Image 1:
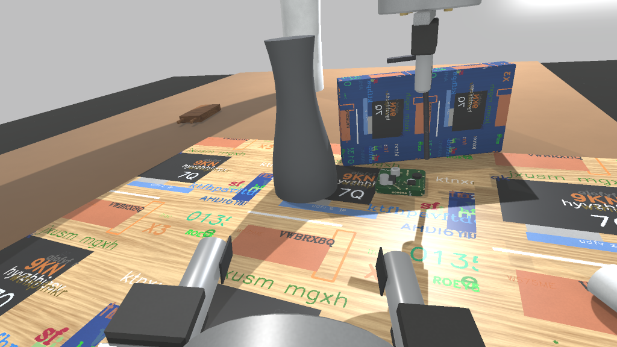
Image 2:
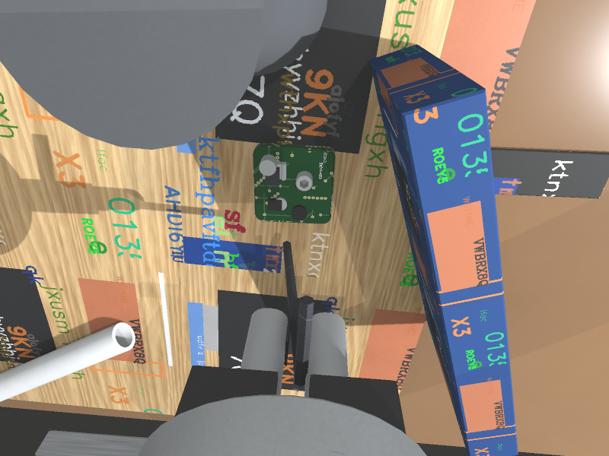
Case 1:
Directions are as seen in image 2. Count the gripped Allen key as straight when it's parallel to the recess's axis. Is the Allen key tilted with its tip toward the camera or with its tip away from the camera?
It's tilted 5° with its tip away from the camera.

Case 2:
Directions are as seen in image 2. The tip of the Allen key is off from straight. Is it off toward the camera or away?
away

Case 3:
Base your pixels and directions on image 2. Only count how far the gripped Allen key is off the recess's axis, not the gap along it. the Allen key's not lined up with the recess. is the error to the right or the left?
to the left

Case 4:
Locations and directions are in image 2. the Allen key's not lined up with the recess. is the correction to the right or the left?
to the right

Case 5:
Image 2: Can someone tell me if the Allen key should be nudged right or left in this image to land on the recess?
It should be nudged right.

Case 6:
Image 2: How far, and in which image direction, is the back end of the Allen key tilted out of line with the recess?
7° to the right

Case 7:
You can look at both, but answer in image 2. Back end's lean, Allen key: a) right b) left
a

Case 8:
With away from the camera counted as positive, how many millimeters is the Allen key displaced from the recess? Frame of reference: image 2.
23.7 mm

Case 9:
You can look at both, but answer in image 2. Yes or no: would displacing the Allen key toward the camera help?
Yes
